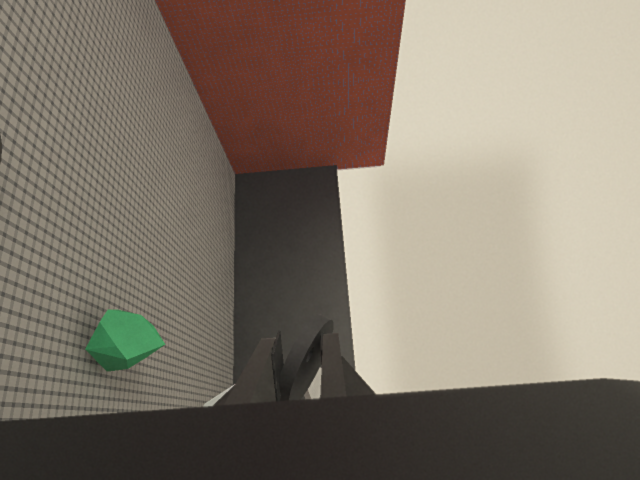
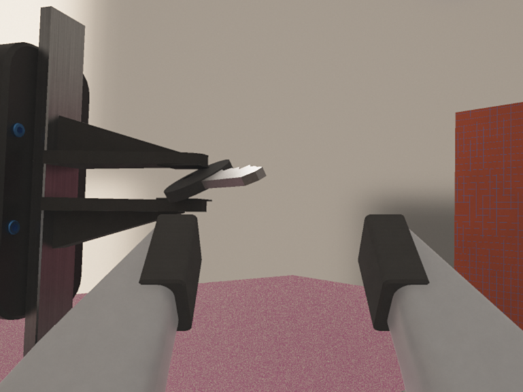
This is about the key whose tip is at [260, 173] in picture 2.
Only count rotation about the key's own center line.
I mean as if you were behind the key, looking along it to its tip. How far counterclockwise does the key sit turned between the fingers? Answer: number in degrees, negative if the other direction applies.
-30.9
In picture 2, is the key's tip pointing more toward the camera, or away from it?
toward
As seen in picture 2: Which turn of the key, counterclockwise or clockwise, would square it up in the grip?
clockwise
